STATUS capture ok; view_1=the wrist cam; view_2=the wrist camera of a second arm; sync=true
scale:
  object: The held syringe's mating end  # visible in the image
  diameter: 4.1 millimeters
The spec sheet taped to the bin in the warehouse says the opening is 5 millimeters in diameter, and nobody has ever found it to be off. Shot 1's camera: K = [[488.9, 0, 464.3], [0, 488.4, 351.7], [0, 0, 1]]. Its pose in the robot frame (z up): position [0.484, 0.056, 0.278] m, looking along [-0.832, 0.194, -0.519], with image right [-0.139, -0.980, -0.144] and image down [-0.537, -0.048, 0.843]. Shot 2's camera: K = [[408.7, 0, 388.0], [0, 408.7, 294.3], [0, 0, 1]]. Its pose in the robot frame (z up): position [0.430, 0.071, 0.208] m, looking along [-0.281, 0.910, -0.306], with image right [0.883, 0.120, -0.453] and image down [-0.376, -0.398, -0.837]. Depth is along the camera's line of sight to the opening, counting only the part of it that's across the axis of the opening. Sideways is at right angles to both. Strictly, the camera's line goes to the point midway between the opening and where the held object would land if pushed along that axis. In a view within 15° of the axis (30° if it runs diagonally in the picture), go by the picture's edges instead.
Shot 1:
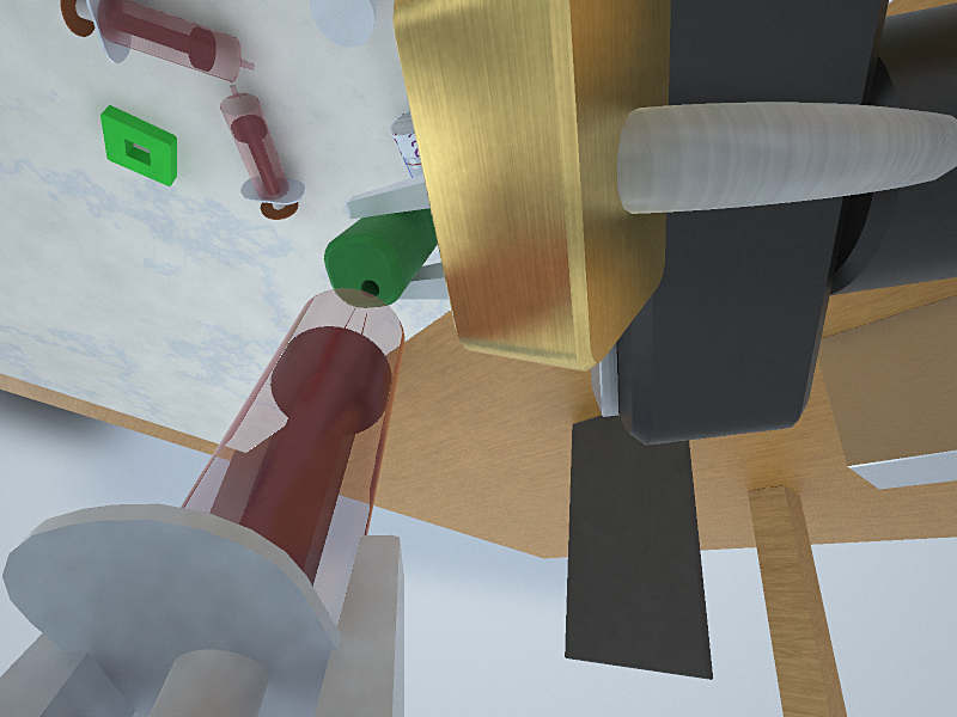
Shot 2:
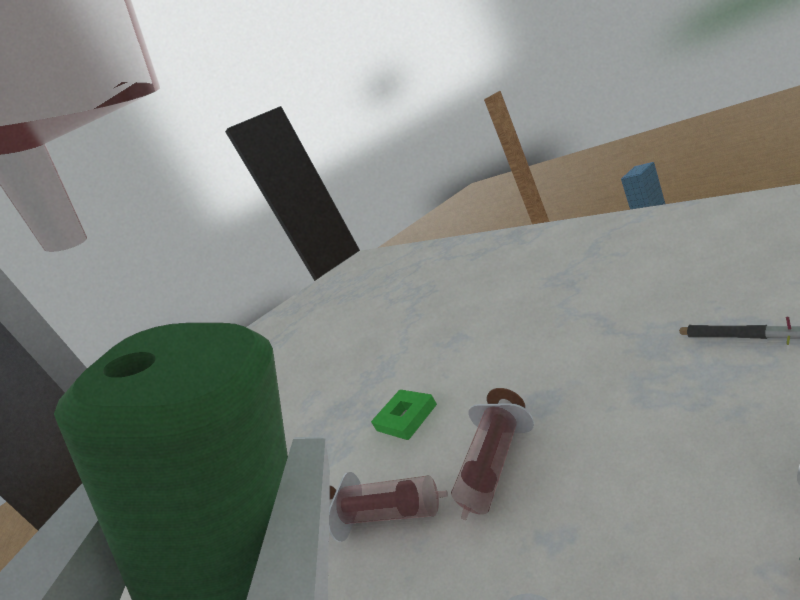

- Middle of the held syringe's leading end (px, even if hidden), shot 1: (360, 313)
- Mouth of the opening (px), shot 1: (370, 288)
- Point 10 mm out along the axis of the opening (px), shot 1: (355, 305)
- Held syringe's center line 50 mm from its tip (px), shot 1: (299, 470)
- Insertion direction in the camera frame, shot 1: [0.19, -0.51, 0.84]
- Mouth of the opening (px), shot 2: (129, 364)
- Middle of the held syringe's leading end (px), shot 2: (65, 242)
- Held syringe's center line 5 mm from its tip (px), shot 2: (35, 187)
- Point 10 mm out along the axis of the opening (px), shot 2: (103, 279)
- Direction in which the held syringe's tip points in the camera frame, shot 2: [0.05, 0.82, 0.56]
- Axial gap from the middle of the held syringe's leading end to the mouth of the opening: 14.6 mm
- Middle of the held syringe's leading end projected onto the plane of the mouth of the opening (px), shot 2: (111, 380)
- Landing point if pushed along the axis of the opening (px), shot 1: (380, 288)
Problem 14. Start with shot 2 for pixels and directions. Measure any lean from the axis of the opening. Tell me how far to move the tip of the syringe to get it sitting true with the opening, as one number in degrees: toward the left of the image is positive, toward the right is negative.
9°
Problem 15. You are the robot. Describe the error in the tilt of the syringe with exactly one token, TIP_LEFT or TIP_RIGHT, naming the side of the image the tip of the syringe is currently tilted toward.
TIP_RIGHT
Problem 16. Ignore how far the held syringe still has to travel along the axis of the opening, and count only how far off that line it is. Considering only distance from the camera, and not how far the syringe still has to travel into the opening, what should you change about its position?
Move it farther from the camera
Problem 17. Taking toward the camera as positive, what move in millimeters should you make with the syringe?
-2.3 mm
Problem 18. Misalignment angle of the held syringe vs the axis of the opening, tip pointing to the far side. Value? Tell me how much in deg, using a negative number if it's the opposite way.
7
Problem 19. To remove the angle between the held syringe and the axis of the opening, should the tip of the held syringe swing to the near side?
Yes
